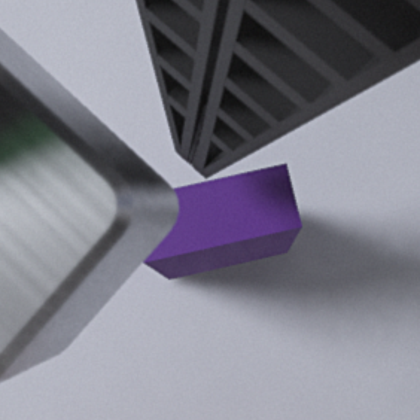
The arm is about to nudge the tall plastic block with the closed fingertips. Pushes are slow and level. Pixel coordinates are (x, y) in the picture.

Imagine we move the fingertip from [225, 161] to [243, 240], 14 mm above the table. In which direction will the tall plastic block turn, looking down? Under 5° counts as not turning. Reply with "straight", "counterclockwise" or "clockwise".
clockwise
